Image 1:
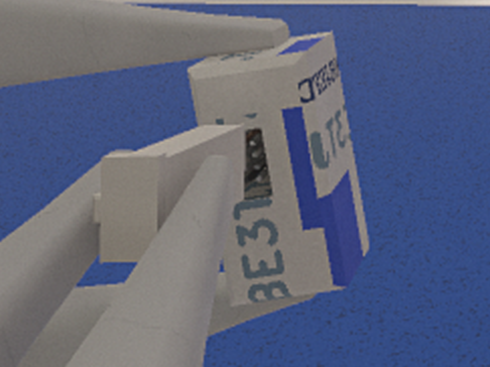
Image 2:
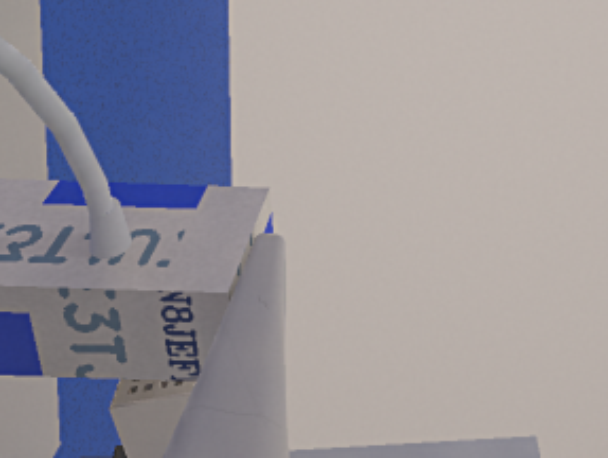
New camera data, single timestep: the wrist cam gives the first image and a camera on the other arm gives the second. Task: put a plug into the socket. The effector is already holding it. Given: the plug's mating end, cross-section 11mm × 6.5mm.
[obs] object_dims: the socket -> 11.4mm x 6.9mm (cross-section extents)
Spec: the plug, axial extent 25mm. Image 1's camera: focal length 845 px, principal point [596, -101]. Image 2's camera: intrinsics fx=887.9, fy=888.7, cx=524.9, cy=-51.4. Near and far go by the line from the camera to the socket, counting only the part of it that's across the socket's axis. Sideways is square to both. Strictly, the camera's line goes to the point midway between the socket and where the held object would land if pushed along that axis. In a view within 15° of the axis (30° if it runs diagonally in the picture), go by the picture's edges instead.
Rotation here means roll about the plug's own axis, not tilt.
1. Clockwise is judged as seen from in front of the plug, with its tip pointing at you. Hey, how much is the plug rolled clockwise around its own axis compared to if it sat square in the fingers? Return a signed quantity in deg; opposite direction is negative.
5

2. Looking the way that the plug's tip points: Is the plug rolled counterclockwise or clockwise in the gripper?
Counterclockwise
